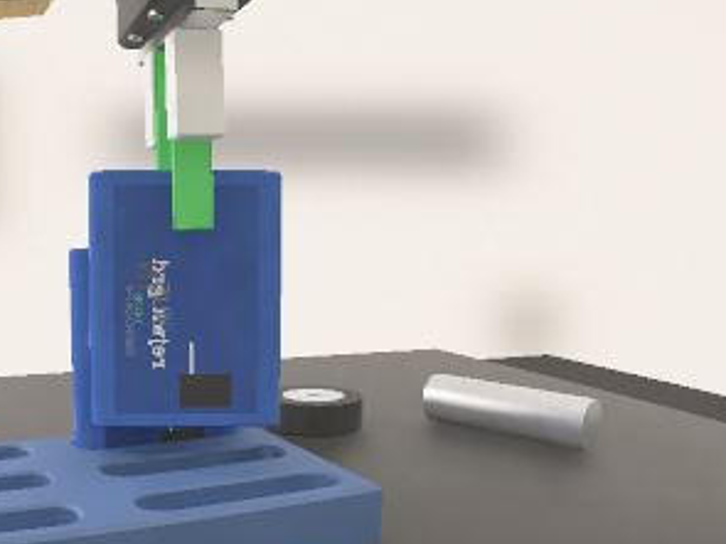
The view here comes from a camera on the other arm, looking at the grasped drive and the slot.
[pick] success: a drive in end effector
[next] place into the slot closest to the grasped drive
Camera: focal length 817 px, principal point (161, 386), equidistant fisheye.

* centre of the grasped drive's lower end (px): (185, 422)
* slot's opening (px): (194, 459)
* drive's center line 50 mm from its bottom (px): (185, 277)
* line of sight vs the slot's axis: 74°
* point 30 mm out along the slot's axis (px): (194, 372)
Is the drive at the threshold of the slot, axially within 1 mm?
no
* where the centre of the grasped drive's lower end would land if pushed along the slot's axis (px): (185, 453)
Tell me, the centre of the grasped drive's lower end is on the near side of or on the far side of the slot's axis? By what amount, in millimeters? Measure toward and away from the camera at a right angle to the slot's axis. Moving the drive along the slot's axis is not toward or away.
Unclear from this view: somewhere between 2.0 mm to the near side and 12.0 mm to the far side. I'd look again from closer, or from another side.
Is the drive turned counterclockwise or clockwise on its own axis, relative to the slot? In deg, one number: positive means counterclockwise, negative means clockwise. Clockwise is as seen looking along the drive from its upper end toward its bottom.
-20
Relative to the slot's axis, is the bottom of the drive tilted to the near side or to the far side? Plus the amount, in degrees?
near side, 1°
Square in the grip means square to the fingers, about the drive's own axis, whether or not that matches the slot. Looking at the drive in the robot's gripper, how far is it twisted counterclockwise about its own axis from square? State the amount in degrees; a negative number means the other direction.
-12
